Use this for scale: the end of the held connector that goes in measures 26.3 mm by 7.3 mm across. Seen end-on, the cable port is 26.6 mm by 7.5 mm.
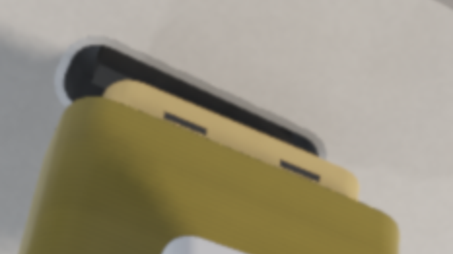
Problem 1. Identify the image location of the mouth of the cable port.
[193, 122]
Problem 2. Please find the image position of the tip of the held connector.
[230, 151]
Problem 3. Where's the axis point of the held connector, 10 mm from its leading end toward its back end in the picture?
[219, 227]
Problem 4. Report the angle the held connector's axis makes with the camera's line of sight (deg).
42°
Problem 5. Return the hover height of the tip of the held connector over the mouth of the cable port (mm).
5 mm
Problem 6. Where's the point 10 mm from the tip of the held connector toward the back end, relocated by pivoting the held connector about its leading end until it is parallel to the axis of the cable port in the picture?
[226, 217]
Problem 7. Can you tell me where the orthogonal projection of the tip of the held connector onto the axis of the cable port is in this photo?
[190, 152]
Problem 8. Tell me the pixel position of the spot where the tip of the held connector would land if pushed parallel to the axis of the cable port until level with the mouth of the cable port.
[232, 121]
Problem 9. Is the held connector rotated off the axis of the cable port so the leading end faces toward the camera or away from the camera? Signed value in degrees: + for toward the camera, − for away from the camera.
8
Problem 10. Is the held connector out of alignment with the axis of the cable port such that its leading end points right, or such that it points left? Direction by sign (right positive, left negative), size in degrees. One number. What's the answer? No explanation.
3
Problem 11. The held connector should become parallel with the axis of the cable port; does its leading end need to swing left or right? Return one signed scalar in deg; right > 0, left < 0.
-3
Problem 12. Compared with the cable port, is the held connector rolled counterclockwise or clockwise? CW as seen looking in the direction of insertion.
Counterclockwise
